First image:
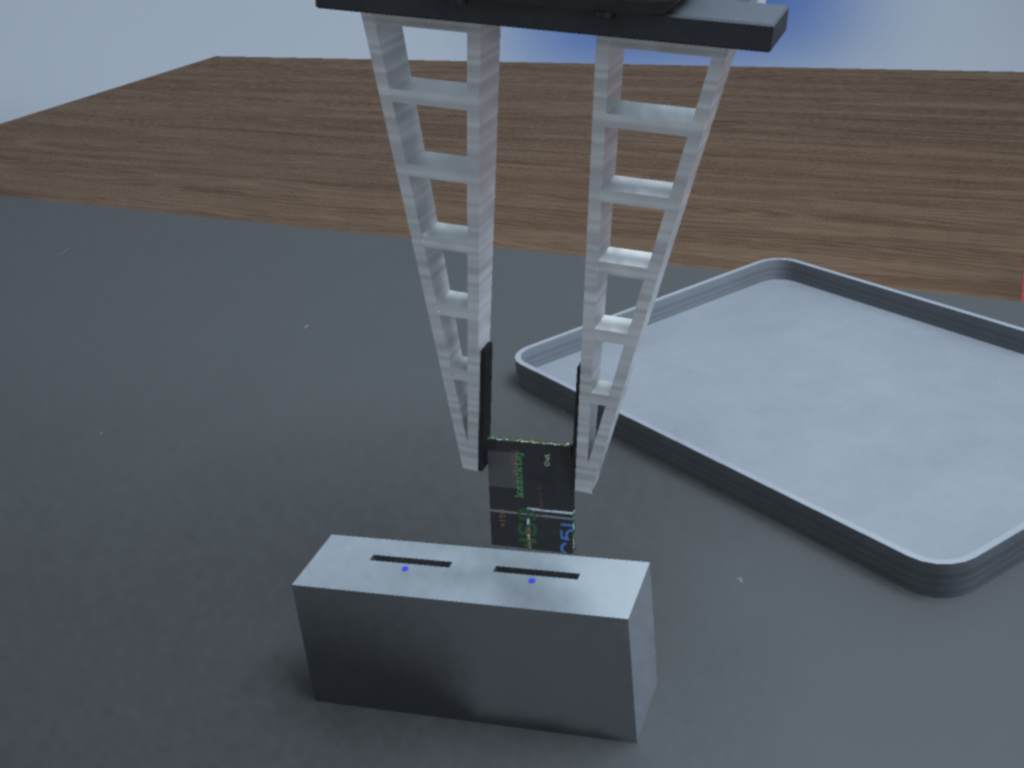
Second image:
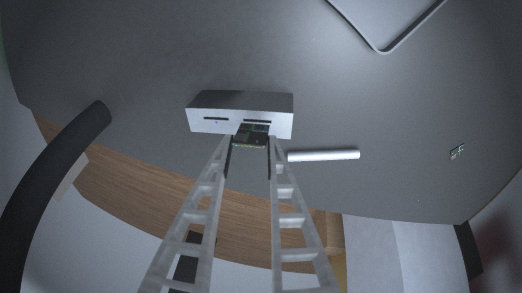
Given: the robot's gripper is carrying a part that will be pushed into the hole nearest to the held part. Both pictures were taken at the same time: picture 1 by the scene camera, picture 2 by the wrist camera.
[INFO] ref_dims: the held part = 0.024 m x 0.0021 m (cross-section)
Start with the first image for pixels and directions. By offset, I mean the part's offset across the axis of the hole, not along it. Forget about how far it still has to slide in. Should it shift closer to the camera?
Yes
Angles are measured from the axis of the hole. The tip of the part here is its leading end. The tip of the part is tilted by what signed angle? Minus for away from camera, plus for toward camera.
+6°
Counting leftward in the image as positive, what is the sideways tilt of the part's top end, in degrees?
-4°
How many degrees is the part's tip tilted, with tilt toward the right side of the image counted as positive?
-4°
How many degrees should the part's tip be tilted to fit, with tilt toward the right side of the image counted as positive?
4°
